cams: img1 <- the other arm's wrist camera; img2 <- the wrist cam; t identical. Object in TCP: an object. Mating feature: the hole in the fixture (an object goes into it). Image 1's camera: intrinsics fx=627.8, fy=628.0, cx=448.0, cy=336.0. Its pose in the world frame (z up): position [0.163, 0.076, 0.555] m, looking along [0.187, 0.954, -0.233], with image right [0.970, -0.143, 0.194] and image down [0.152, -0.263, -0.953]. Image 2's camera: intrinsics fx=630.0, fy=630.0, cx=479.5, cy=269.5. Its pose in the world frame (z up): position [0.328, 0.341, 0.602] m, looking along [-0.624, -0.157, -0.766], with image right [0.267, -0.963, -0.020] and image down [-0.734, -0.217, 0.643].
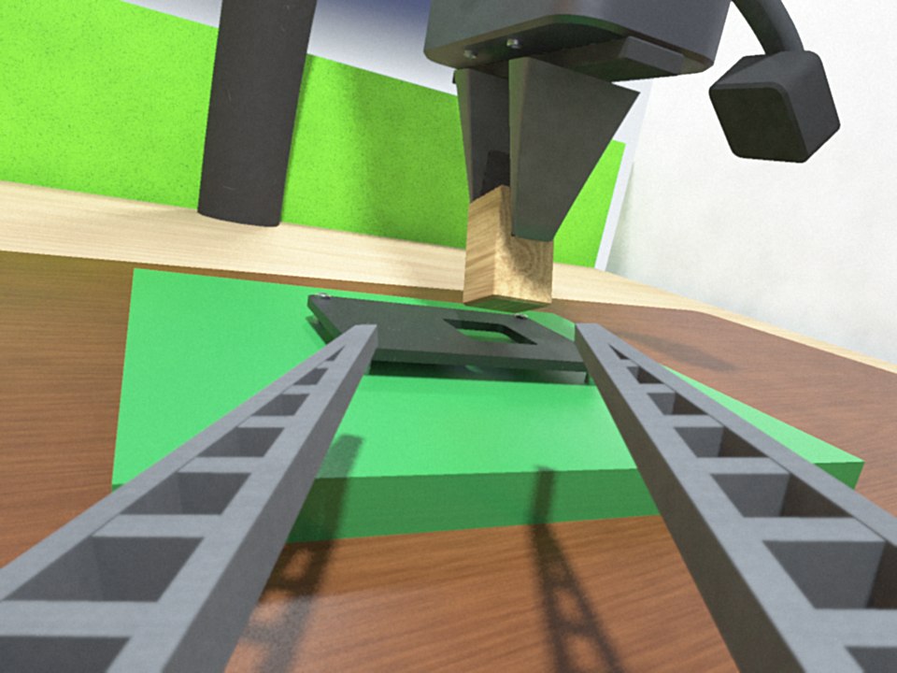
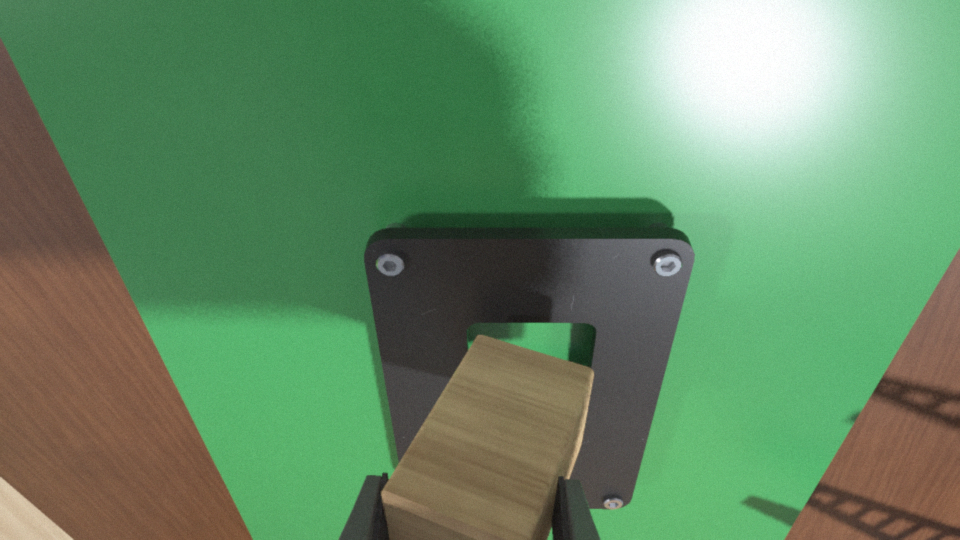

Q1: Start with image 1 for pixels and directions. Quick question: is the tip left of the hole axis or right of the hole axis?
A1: right

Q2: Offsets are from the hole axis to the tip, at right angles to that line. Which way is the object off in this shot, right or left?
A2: It's off to the right.

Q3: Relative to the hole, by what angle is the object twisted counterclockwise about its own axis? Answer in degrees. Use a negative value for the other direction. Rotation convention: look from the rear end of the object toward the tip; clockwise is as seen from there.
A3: -1

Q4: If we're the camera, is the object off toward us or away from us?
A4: away from us

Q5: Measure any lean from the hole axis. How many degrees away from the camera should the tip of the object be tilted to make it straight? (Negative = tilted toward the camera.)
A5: 20°

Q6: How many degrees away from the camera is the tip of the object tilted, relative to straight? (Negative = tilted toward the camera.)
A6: -20°

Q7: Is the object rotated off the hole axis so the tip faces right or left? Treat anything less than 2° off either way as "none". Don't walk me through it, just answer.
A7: right

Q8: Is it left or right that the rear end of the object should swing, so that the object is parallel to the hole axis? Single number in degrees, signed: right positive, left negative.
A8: 9
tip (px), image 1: [505, 306]
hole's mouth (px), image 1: [489, 331]
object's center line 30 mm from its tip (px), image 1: [509, 229]
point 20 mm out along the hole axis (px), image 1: [500, 280]
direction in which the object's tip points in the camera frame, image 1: [-0.06, 0.99, -0.12]
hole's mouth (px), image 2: [529, 366]
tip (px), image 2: [532, 388]
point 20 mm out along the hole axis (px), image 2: [533, 439]
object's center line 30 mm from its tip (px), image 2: [477, 505]
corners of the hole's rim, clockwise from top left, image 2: [466, 322], [598, 323], [585, 405], [469, 405]
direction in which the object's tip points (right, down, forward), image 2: [0.39, -0.56, 0.73]
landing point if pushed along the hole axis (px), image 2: [530, 352]
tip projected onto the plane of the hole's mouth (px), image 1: [500, 332]
